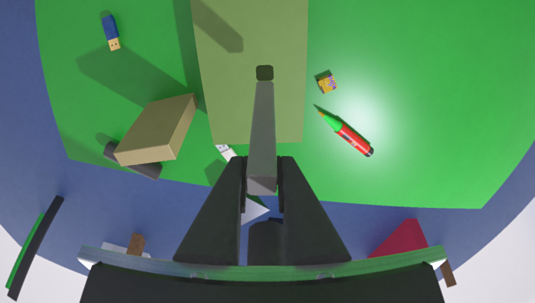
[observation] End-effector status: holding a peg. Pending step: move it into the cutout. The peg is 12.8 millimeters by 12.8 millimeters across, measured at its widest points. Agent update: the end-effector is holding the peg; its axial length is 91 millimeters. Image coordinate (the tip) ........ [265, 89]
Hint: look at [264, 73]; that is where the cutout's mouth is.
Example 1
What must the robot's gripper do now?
Twist the peg 2.4 degrees counterclockwise, as seen from its back end. Then slide it straight in.

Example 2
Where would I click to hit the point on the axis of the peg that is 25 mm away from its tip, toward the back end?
[264, 106]

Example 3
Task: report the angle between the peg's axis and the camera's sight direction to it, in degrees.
25.5

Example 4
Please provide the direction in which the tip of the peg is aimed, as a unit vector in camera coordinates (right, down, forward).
[0.03, -0.63, 0.77]

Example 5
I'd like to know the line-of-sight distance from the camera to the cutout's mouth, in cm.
20.3 cm

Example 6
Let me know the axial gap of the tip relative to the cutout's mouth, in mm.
31.1

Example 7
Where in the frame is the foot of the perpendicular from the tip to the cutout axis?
[265, 88]
